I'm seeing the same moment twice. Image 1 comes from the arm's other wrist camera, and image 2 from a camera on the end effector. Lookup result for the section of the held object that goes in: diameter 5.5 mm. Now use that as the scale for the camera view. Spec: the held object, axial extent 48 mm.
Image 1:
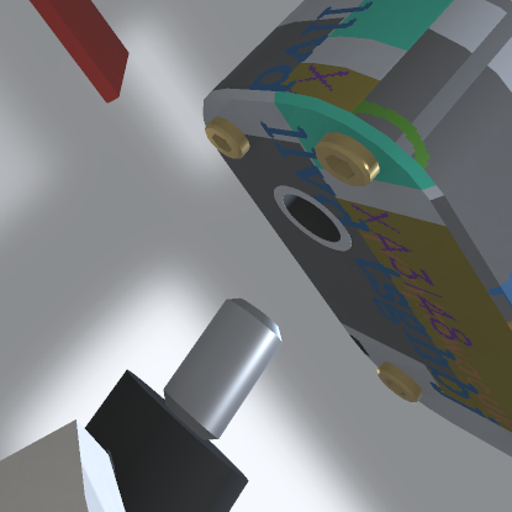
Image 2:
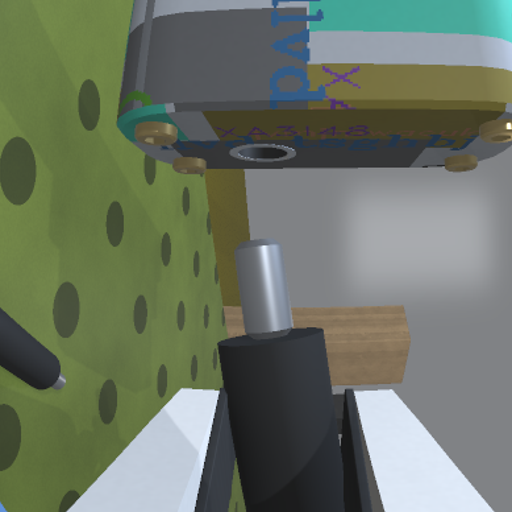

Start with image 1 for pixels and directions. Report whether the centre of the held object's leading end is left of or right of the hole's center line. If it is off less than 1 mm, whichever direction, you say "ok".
Right
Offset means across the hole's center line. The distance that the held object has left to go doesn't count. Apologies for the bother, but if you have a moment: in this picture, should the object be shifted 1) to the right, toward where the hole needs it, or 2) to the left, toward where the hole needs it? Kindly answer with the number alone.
2
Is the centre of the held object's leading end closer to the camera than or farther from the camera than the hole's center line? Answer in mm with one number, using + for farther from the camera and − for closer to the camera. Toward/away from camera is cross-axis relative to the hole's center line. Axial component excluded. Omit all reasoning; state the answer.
-2.5
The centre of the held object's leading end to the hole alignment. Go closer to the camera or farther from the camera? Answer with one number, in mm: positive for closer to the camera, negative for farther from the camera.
-2.5
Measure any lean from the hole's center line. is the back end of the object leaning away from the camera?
yes
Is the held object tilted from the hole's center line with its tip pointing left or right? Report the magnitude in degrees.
6° left
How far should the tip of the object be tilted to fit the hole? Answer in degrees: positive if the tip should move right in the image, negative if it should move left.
+6°
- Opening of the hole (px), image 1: (311, 217)
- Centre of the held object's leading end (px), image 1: (258, 313)
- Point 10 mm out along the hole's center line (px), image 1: (245, 293)
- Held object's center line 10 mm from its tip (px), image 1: (191, 411)
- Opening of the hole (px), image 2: (262, 153)
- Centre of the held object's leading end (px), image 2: (257, 240)
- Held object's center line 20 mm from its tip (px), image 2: (281, 411)
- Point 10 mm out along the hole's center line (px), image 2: (261, 233)
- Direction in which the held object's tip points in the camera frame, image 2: [-0.14, -0.96, 0.23]
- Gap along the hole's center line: 11.1 mm
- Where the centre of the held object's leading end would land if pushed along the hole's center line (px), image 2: (258, 146)
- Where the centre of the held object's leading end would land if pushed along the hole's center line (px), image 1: (335, 224)
